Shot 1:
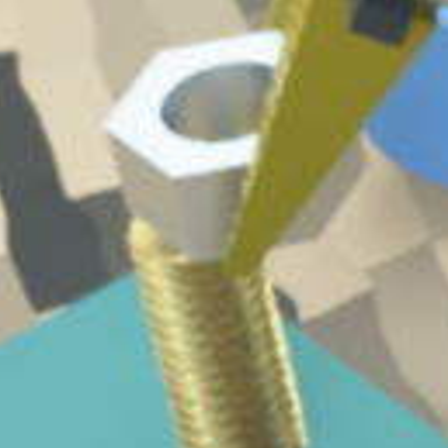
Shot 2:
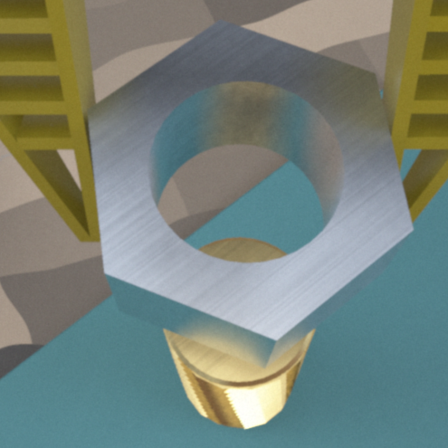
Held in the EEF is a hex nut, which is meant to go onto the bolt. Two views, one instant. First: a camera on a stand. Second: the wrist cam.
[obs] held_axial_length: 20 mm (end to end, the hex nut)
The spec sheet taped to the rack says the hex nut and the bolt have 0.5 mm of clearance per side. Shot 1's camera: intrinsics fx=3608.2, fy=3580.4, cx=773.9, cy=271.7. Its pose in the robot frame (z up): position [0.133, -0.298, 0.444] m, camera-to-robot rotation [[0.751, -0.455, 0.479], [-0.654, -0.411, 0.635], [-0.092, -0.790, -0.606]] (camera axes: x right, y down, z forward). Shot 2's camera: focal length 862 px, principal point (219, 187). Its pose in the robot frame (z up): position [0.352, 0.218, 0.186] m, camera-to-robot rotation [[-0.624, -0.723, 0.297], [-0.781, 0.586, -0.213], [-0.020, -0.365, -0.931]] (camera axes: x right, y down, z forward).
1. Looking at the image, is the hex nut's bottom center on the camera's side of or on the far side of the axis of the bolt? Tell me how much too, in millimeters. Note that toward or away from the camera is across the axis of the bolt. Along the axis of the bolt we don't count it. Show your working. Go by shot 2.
Shot 2: bottom at (240, 220), bolt at (239, 308)
Shot 1: bottom at (248, 189), bolt at (190, 221)
Let g be the gap along the axis, d the offset away from shot 2's camera, and s the offset to the right in shot 2
s ≈ 0.1 mm
In shot 2 it looks 13.0 mm out along the axis: 0.23 g + 0.97 d = 13.0
In shot 1 it looks 3.3 mm out along the axis: 0.82 g - 0.13 d - 0.56 s = 3.3
Solving: g = 6.0 mm, d = 12.0 mm
So: 12.0 mm to the far side
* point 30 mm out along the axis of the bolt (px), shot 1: (158, 88)
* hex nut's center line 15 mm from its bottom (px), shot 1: (233, 125)
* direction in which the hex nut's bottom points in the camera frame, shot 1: [0.09, 0.77, 0.64]
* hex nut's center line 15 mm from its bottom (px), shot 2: (244, 183)
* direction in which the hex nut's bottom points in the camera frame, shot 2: [-0.02, 0.36, 0.93]
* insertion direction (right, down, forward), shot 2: [0.02, 0.37, 0.93]
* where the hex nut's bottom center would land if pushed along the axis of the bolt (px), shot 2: (239, 233)
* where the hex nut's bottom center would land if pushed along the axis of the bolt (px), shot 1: (254, 215)
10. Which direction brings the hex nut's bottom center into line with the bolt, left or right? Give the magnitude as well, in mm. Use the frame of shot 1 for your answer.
11.6 mm left
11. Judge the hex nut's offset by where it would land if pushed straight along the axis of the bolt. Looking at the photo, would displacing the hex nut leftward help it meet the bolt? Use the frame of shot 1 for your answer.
Yes
